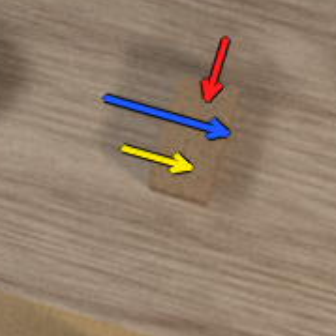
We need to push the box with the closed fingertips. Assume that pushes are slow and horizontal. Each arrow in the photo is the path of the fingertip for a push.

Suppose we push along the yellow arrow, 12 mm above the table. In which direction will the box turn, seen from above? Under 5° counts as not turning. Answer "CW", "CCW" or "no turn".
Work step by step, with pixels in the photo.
The push goes from [124, 148] to [188, 167].
In the photo, it goes mostly right.
The center of mass is at [194, 141].
The push's line passes below the center of mass.
Pushing right, below the center of mass, turns it counterclockwise.
Answer: CCW
